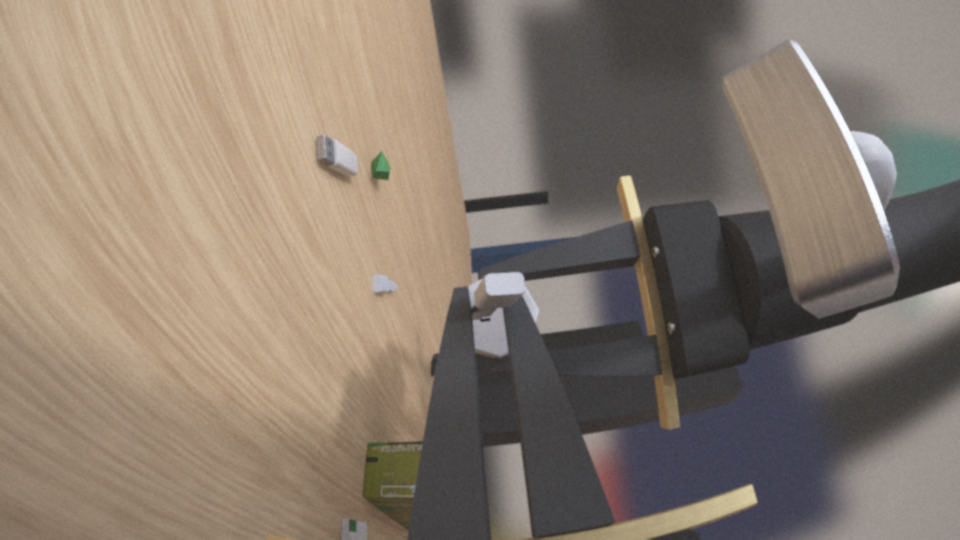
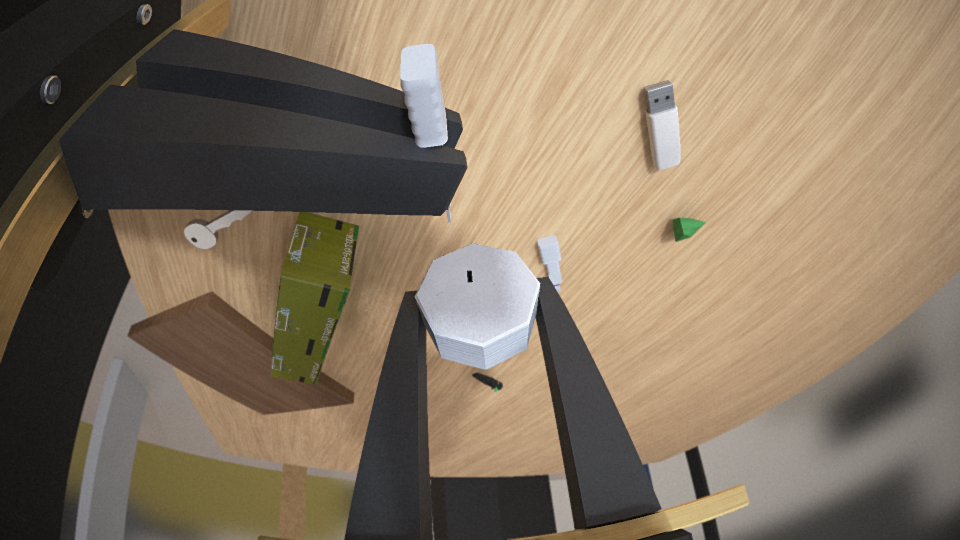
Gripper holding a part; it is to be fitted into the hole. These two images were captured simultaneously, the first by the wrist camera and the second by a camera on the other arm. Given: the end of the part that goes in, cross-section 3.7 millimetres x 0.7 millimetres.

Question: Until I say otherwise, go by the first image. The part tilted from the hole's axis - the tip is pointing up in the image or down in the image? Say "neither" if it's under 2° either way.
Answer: neither
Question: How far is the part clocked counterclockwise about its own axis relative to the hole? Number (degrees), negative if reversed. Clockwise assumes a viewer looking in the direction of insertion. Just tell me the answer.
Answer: 0
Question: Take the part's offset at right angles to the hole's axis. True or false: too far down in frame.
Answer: True
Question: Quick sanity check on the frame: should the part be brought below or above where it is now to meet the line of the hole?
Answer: Above
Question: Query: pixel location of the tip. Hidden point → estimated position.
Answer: (475, 319)
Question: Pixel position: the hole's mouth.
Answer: (485, 319)
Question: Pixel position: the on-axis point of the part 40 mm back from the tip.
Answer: (497, 292)
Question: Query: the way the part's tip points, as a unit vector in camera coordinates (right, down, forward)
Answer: [-0.17, 0.30, 0.94]
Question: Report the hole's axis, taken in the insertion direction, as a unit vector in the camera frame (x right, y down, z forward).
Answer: [0.07, 0.30, 0.95]
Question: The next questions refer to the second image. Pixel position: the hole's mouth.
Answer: (469, 276)
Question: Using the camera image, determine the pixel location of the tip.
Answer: (449, 216)
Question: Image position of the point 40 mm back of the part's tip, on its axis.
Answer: (425, 100)
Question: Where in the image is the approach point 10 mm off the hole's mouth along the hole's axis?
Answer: (467, 254)
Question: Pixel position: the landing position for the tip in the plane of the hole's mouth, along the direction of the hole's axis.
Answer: (457, 270)
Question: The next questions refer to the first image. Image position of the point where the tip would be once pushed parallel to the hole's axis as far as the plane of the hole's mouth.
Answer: (479, 328)
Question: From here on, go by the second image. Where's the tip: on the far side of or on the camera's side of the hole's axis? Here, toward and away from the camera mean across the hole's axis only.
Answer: far side
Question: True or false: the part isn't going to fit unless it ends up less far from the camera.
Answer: True
